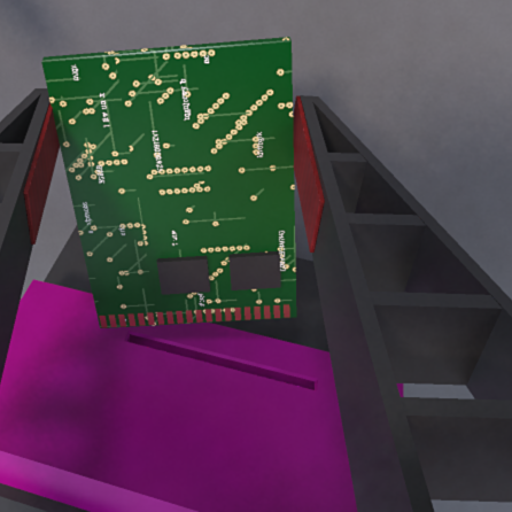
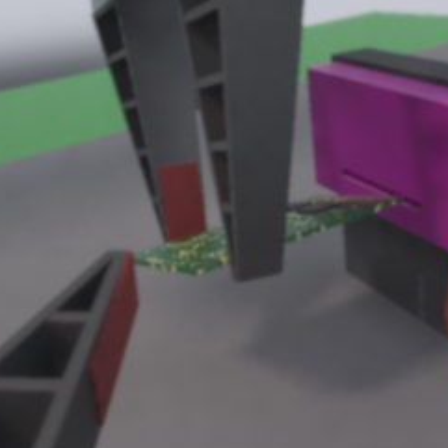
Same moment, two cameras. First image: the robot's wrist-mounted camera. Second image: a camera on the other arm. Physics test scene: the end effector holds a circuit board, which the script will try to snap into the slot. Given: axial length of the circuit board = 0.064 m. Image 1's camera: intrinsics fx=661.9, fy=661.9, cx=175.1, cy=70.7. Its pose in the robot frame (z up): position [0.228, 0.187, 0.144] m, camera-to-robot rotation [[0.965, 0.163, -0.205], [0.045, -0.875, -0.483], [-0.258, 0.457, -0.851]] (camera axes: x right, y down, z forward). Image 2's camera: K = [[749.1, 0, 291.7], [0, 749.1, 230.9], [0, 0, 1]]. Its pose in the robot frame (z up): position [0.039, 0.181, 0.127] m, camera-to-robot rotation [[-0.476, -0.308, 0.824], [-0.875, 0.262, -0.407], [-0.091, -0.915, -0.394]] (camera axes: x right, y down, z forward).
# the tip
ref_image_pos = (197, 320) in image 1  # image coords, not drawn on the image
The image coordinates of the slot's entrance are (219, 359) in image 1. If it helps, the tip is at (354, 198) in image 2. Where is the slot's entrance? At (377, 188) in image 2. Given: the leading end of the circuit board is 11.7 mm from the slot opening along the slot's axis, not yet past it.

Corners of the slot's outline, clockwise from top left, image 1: (129, 332), (315, 380), (314, 388), (127, 339)
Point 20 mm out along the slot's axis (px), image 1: (226, 294)
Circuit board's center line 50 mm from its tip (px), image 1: (173, 118)
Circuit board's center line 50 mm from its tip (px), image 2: (206, 249)
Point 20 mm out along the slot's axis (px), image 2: (321, 204)
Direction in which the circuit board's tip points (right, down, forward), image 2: [0.80, -0.28, 0.53]
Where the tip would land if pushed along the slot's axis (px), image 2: (387, 189)
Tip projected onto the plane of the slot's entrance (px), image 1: (194, 357)

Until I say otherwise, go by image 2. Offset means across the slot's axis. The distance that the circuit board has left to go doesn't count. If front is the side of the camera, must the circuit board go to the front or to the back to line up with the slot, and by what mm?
To the back, 5 mm.

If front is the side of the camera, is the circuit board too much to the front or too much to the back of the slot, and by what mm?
Too much to the front, 5 mm.

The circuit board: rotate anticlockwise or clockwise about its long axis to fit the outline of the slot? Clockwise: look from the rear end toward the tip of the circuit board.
Clockwise

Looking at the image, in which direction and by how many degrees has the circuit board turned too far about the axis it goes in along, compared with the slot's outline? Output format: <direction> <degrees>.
counterclockwise 14

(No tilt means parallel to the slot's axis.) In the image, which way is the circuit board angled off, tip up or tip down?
Tip up

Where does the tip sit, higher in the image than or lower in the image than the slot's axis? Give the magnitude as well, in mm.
Lower, 1 mm

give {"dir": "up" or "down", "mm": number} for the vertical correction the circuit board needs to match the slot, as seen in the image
{"dir": "up", "mm": 1}

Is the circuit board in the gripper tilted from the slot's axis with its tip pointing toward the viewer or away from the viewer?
Away

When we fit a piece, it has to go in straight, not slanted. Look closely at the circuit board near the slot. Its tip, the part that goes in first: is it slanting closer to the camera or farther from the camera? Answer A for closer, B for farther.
B
